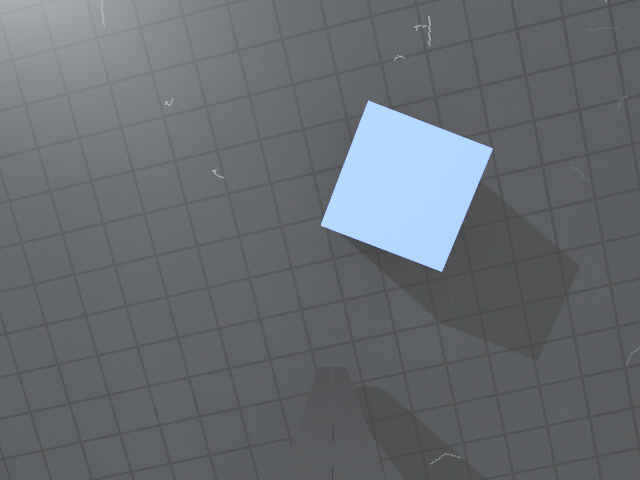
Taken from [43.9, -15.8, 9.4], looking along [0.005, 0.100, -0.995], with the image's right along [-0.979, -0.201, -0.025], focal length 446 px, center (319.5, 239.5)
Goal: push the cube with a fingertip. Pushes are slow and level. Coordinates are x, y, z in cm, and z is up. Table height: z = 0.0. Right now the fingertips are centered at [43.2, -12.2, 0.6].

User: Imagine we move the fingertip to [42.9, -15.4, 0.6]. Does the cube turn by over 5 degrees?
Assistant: No

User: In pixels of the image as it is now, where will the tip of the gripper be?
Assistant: [378, 225]

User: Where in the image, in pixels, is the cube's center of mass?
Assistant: [396, 188]

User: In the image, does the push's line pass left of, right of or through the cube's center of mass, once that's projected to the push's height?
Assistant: Through it

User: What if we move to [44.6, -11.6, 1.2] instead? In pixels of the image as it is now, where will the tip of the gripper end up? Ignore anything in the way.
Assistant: [254, 401]

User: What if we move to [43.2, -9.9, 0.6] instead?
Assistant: [310, 477]
